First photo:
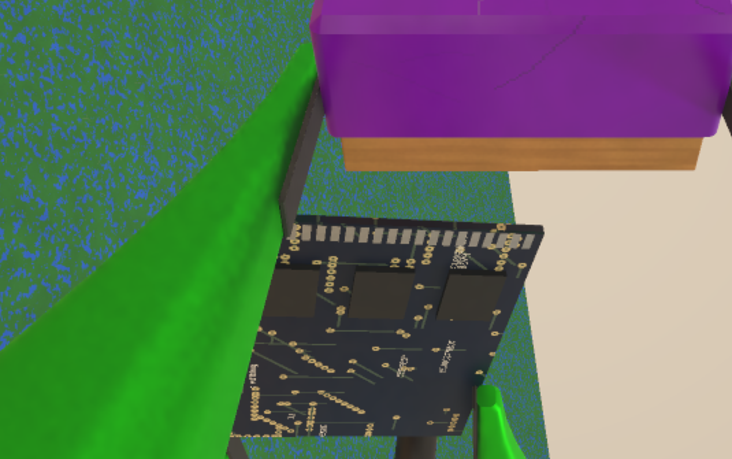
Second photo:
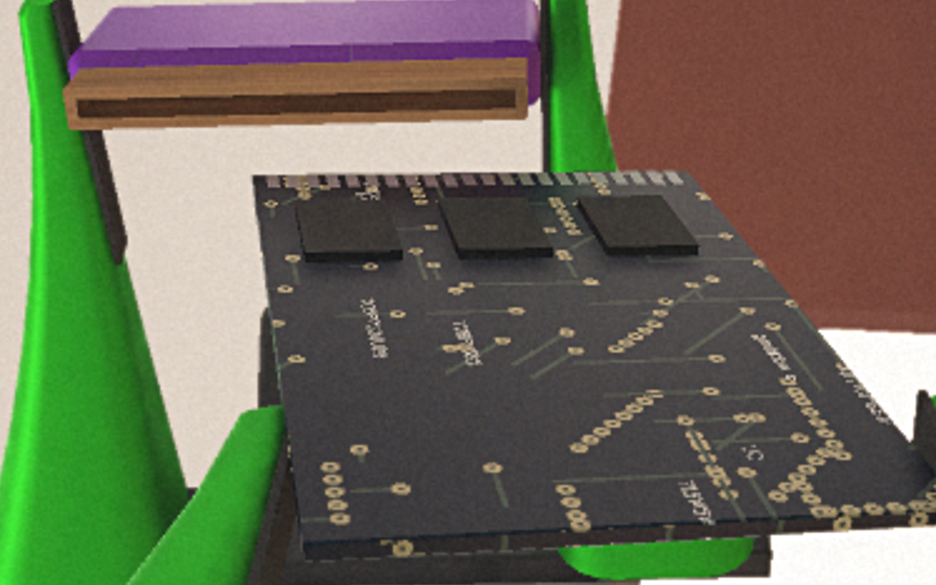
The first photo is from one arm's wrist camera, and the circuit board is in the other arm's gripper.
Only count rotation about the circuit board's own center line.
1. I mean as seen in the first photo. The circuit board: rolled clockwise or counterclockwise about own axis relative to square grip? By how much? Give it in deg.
Counterclockwise, 4.9°

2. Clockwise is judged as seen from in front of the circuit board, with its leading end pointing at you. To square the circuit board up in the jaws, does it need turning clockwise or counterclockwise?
Clockwise

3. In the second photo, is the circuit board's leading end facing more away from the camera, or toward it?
Away

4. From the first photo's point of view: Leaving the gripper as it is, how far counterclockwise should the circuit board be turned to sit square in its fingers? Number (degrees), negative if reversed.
-4.9

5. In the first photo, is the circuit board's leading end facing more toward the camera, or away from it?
Toward
